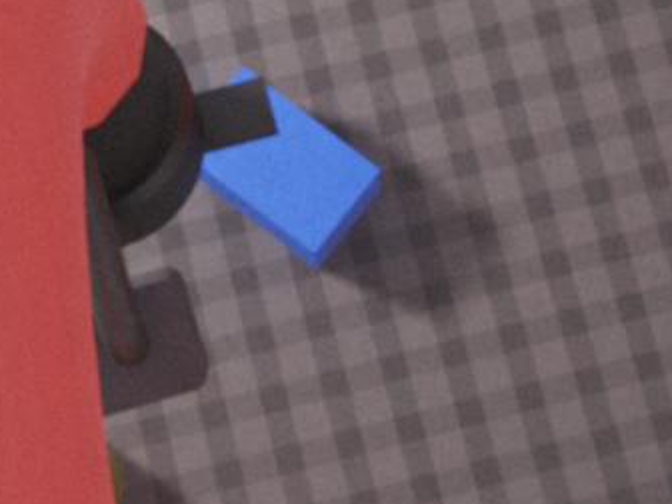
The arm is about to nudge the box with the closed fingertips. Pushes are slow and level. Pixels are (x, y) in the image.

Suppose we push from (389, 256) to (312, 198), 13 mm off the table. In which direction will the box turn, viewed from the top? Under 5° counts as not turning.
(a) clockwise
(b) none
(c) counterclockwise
b
